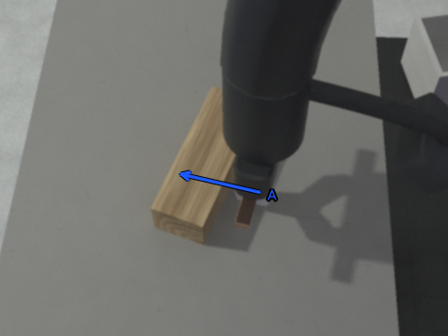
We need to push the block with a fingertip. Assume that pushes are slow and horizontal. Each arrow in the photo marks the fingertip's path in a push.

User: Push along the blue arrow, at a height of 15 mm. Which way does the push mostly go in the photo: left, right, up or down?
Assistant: left

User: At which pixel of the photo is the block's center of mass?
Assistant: [208, 162]

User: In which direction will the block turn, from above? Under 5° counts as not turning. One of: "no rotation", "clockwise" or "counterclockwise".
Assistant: clockwise
